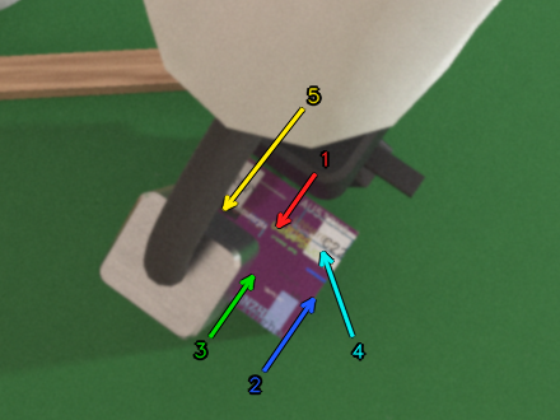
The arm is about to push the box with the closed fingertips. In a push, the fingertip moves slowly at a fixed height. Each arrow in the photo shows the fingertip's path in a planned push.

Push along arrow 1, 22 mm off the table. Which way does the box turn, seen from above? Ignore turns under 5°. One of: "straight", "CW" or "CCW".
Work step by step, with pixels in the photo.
The push goes from (314, 174) to (278, 225).
In the photo, it goes mostly down.
The center of mass is at (264, 246).
The push's line passes through the center of mass.
Pushing down, through the center of mass, slides it with almost no turn.
Answer: straight
